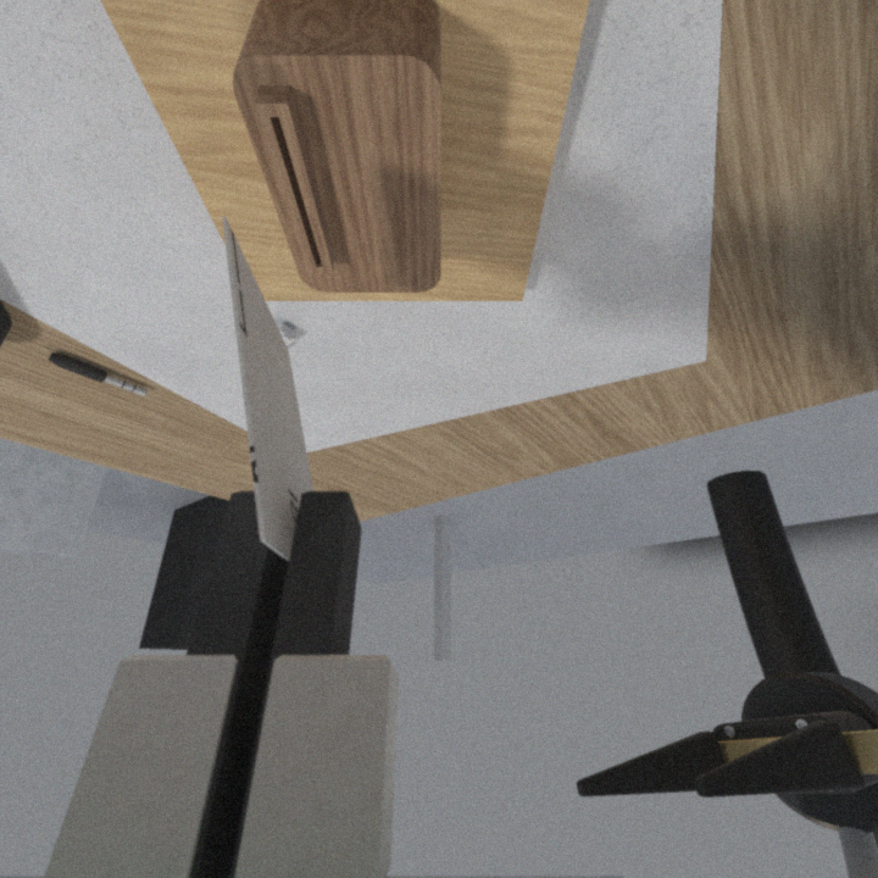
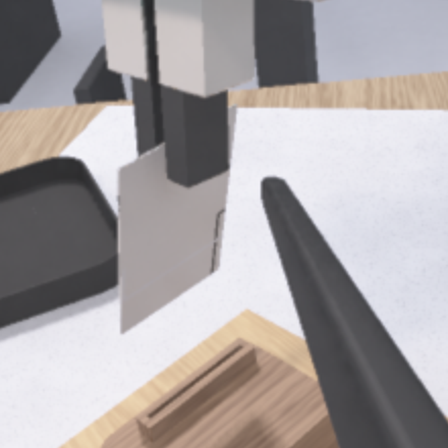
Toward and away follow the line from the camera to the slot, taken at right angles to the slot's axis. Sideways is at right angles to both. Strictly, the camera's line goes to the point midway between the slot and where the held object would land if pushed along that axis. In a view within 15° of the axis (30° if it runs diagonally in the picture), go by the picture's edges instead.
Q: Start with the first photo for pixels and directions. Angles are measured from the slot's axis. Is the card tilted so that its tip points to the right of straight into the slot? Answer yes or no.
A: no
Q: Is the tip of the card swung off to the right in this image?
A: No.
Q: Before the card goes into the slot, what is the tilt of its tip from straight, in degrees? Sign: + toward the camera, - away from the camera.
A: -8°
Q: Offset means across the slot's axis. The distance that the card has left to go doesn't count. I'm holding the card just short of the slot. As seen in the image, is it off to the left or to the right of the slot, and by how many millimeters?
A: To the left, 6.0 mm
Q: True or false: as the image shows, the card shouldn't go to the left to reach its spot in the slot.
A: True
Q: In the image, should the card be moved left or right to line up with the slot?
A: Right
